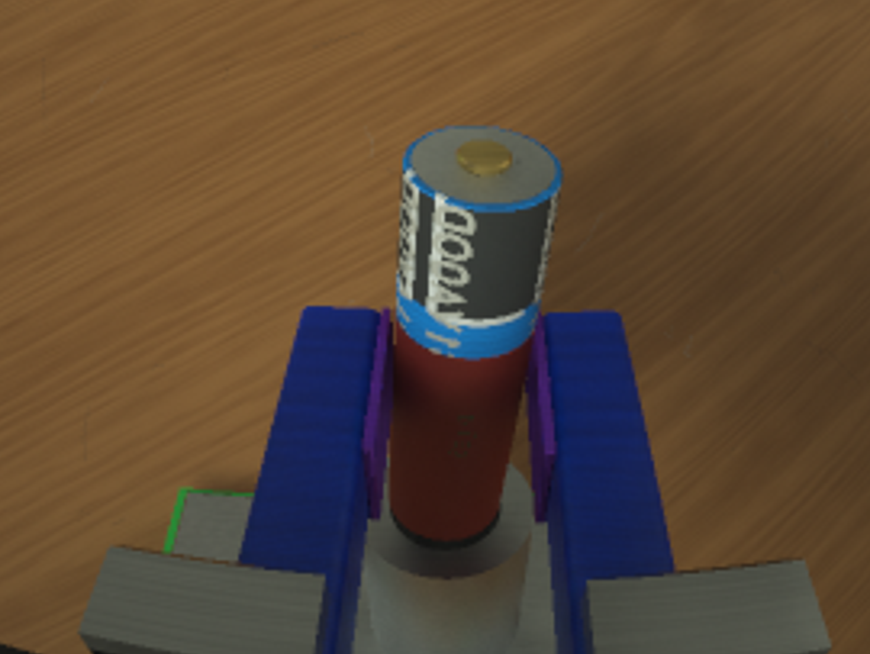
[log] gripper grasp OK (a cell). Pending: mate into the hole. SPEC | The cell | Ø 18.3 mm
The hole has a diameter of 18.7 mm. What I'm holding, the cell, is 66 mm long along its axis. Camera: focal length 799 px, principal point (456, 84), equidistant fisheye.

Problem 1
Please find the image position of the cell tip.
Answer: (444, 495)
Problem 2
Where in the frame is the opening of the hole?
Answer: (445, 505)
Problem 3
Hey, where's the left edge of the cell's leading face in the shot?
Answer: (388, 492)
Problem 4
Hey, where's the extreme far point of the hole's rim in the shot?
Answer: (445, 464)
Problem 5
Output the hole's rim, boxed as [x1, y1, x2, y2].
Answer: [390, 465, 500, 550]
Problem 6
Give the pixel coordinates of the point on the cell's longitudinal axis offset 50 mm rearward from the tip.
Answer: (471, 265)
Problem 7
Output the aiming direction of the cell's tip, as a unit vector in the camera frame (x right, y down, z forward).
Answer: [-0.08, 0.90, 0.44]
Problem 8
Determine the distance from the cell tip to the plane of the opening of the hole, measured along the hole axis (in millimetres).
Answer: 5.1 mm
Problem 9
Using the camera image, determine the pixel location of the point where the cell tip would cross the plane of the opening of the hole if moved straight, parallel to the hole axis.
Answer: (444, 513)
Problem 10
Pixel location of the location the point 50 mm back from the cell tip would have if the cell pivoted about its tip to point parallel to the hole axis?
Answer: (444, 255)
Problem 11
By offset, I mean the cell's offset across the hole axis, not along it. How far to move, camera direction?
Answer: 1.6 mm away from the camera.
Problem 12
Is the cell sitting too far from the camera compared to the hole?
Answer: No
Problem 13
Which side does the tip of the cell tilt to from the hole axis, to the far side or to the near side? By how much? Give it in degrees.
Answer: far side, 2 deg
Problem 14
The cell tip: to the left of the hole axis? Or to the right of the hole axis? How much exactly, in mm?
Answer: left, 0.2 mm
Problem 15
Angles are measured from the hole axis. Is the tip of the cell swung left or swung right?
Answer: It's swung left.
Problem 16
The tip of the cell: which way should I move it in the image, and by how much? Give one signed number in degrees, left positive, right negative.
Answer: -4°
